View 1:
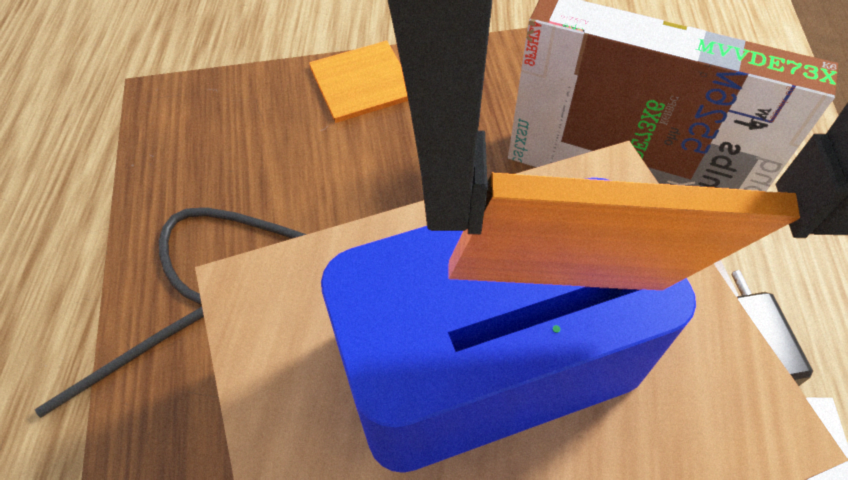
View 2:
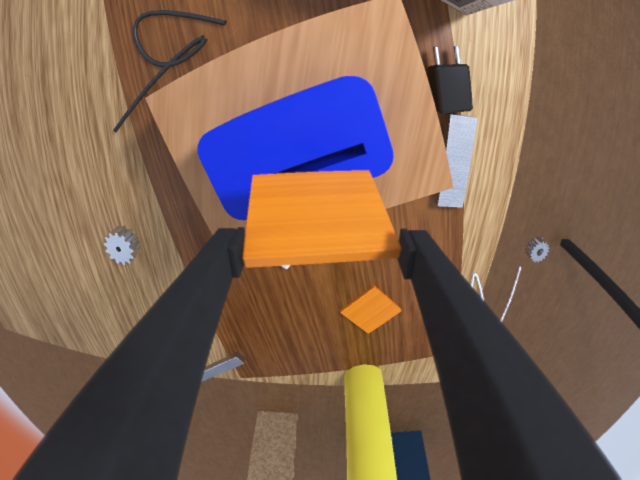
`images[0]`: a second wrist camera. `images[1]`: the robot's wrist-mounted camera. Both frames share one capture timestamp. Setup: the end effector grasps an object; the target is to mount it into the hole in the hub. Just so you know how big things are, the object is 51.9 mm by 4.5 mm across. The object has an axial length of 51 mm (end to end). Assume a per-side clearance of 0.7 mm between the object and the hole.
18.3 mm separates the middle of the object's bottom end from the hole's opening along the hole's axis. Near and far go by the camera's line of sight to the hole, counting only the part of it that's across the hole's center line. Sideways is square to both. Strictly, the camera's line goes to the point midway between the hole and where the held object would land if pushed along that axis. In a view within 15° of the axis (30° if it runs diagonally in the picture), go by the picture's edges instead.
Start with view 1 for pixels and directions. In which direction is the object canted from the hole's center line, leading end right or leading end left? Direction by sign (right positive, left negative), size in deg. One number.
-11
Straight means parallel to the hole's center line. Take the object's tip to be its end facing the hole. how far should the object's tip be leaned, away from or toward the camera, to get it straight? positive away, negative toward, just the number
-11°
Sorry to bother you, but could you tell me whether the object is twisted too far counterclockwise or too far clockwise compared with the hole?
Clockwise
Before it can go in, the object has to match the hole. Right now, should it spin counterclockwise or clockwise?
counterclockwise
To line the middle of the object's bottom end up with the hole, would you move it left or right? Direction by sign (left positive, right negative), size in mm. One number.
-0.4
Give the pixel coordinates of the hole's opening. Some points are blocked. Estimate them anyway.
[546, 310]
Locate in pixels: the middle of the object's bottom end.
[556, 276]
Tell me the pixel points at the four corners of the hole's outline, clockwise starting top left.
[447, 332], [631, 271], [642, 289], [455, 352]
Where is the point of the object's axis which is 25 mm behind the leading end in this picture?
[593, 244]
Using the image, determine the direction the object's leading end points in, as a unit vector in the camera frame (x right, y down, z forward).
[-0.10, 0.31, 0.94]
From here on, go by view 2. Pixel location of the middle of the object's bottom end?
[311, 176]
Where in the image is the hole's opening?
[313, 165]
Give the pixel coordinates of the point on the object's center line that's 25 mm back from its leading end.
[316, 210]
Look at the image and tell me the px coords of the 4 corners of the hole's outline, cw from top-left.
[263, 177], [363, 142], [366, 153], [267, 187]
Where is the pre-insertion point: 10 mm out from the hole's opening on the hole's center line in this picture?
[313, 170]
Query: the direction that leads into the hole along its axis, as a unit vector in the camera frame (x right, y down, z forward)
[0.02, -0.48, 0.88]
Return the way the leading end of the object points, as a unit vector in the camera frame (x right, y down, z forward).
[-0.10, -0.68, 0.73]
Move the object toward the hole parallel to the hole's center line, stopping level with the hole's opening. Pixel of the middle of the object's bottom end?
[313, 165]
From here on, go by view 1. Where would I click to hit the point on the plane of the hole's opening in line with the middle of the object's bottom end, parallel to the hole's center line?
[545, 310]
